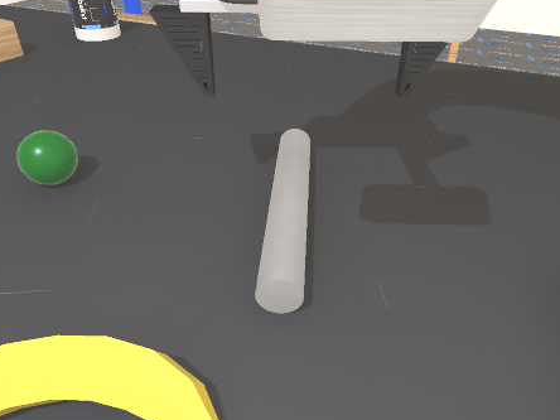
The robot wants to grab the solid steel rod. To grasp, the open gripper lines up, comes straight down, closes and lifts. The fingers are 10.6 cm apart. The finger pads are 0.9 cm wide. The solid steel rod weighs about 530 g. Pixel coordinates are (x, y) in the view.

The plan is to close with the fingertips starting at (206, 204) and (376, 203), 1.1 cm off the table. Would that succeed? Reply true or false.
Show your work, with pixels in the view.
Way in: clear.
The fingers overlap it by 1.3 cm from their tips.
Width at the pads: 2.4 cm
Once gripped, the pads press on it about 5° from head-on.
Weight: about 530 g
Center of mass: (289, 201), 0.1 cm horizontally from the middle of where it's gripped
The pads can hold that.
Answer: true
